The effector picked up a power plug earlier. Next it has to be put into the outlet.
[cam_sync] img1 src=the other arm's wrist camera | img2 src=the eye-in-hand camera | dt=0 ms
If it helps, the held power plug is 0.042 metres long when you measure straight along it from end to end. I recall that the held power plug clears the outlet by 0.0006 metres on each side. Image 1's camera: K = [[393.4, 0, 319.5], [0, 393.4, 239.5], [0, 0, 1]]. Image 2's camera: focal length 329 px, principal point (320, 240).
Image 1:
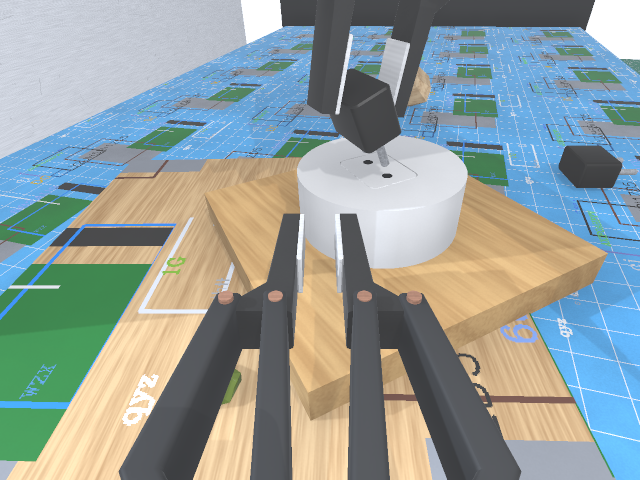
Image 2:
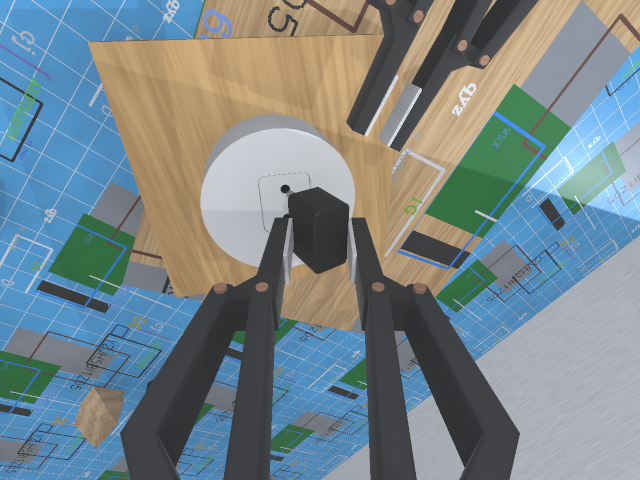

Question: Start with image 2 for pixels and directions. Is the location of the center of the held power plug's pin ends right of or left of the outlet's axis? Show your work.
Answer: Tip at (290, 208), outlet at (286, 203)
Gap along the axis ≈ 6.8 mm
Pushed straight in, it lands at (288, 203)
Its miss has a component of 2.3 px right
Scale that way ≈ 1.68 px/mm
Offset = 2.3 / 1.68 = 1.4 mm
=> Right

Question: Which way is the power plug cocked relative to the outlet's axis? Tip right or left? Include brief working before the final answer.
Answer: Tip at (290, 208)
30 mm back along its center line: (318, 230)
If it were straight, that would be at (299, 235)
The difference has a component of 20.6 px right
At about 1.96 px/mm, that's 20.6 / 1.96 = 10.5 mm
Its tail end leans asin(10.5 / 30) = 20° that way, so its tip points left
=> Left
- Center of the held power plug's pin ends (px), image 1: (375, 157)
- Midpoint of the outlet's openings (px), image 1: (377, 168)
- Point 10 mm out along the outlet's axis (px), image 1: (378, 151)
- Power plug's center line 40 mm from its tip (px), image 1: (353, 90)
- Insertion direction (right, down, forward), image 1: [0.04, 0.80, 0.60]
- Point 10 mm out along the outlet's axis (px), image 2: (288, 211)
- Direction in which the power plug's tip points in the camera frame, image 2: [-0.55, -0.44, 0.71]
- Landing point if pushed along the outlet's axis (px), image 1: (375, 169)
